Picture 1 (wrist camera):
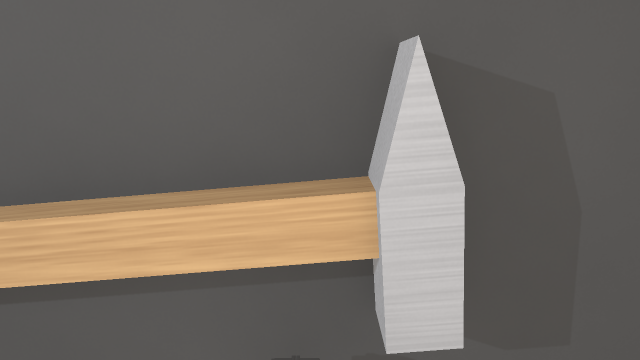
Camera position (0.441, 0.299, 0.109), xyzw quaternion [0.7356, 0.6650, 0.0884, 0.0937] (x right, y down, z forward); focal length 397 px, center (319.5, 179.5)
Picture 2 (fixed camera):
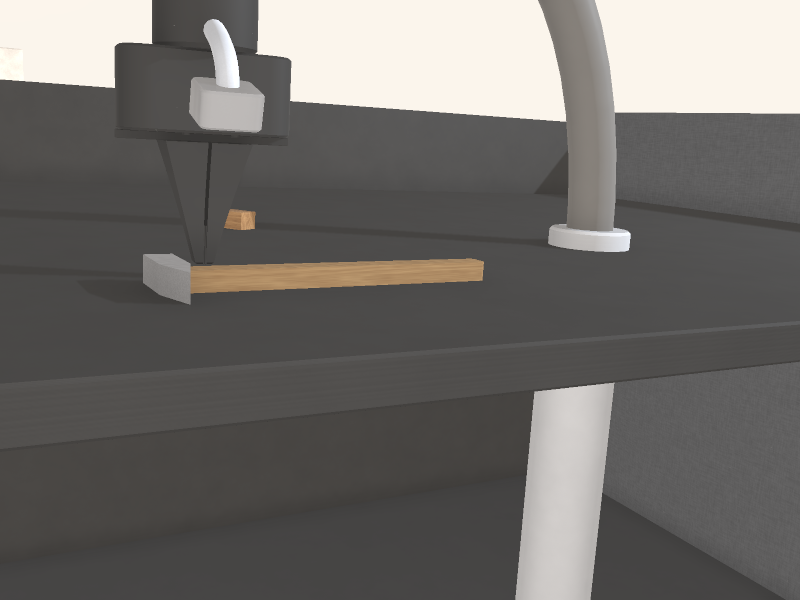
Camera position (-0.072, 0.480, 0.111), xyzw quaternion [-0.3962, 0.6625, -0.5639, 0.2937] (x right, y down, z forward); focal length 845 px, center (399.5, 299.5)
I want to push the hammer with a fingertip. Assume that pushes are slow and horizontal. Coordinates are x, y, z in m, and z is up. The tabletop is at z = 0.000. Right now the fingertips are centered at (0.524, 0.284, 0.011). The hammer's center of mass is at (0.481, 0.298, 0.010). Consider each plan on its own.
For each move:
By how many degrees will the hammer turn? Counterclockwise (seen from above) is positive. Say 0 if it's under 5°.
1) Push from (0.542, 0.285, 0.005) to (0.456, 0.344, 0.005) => 60
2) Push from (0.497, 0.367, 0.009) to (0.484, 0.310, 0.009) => 0
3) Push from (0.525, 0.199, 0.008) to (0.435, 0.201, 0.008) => -28
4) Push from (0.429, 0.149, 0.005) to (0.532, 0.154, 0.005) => 26
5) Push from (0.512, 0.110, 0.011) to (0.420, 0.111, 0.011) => -20
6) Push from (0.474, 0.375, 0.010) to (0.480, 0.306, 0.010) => 0
